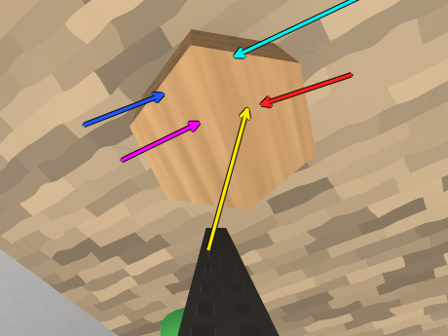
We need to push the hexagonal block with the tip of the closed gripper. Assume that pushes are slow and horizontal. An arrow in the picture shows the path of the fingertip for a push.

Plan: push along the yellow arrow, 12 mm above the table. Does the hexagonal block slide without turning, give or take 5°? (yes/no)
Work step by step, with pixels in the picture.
The push goes from [208, 249] to [246, 109].
In the picture, it goes mostly up.
The center of mass is at [220, 121].
The push's line passes right of the center of mass.
Pushing up, right of the center of mass, turns it counterclockwise.
Answer: no
